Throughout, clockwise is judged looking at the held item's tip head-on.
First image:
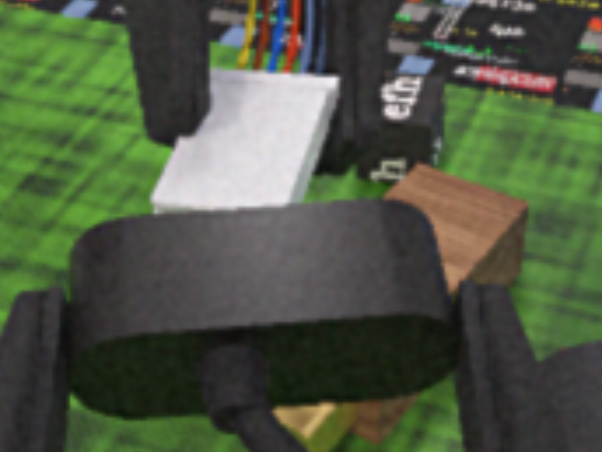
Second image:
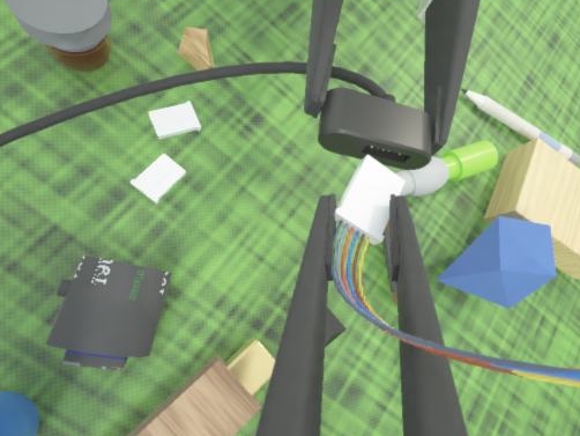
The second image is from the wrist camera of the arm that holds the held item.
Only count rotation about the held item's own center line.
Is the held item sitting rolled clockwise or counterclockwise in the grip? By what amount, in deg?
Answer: counterclockwise, 29°
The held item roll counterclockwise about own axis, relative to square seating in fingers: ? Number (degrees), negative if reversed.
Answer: 29
